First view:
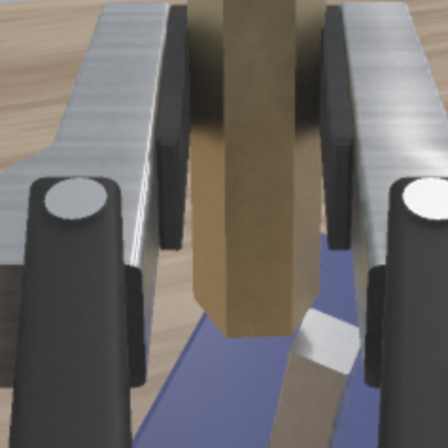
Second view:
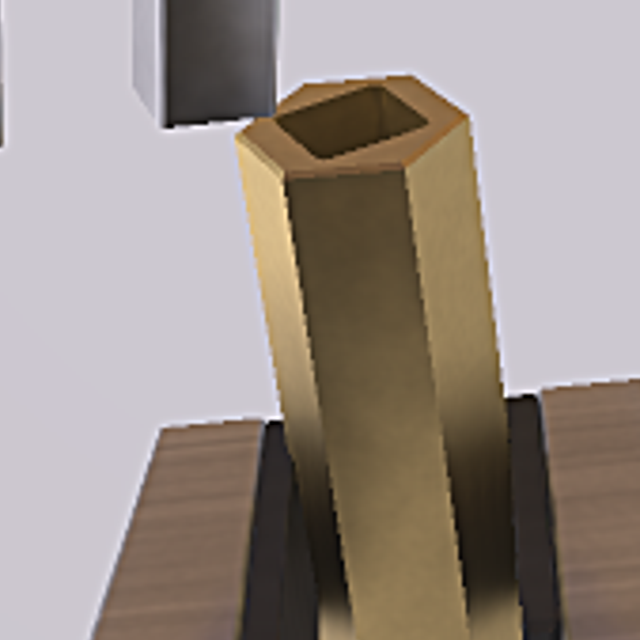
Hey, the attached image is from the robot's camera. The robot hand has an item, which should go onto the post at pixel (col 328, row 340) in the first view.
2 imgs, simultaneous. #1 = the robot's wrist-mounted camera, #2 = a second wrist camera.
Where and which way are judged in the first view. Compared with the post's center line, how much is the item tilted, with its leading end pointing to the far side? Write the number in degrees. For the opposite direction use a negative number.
-0.9
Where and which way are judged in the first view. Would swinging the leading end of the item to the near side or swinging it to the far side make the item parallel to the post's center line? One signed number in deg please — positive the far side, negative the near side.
0.9
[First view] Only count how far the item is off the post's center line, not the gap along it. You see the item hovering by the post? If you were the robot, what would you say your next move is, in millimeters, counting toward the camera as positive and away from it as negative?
+0.9 mm
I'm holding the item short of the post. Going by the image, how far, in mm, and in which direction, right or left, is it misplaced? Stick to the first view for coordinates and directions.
8.1 mm, left
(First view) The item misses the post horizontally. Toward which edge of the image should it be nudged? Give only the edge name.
right
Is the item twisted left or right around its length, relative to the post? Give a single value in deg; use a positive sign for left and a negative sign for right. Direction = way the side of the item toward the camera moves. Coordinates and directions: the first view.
6.6
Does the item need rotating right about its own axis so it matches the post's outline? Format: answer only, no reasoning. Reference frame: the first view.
Yes
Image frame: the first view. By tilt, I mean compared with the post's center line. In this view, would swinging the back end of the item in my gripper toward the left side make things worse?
Yes
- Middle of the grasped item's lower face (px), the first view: (256, 297)
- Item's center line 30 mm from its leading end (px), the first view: (256, 49)
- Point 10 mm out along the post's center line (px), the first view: (346, 267)
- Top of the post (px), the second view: (203, 99)
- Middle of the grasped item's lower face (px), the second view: (350, 121)
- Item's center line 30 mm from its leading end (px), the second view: (416, 569)
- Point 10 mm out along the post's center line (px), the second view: (203, 268)
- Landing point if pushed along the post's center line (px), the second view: (351, 86)
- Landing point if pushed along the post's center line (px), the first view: (253, 312)
